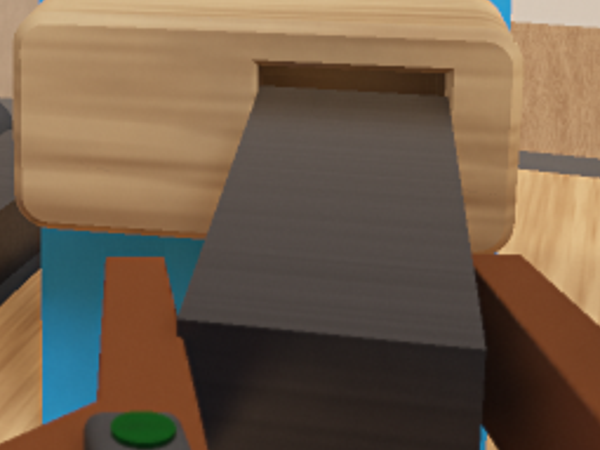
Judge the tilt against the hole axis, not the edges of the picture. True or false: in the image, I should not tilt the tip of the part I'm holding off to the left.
False
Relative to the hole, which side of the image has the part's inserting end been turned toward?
Right
